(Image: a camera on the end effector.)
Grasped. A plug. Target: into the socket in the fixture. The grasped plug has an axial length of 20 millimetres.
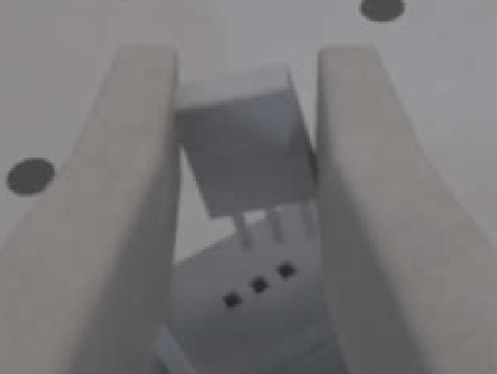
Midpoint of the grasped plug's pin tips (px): [280, 240]
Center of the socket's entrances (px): [259, 284]
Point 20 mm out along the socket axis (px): [242, 166]
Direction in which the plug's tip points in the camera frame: [0.26, 0.77, 0.59]
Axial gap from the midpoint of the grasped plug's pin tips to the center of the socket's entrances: 7 mm
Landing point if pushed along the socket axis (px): [285, 281]
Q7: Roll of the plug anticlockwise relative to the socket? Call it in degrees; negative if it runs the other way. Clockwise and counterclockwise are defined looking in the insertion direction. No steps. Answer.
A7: -30
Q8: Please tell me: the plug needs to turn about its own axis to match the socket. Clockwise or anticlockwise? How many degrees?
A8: Anticlockwise, 30°
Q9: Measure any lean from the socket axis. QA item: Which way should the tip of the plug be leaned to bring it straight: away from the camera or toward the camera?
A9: The tip should be leaned 12° away from the camera.
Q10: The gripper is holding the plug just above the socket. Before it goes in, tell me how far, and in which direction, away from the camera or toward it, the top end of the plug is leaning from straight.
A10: 12 degrees, away from the camera
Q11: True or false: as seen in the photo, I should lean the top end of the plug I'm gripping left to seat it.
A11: False
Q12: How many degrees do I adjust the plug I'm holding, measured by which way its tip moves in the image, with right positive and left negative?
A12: -9°
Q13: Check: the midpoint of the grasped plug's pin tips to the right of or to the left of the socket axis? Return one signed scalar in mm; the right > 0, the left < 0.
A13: 3
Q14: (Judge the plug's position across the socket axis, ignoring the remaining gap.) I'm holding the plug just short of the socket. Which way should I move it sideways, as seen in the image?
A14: Left.
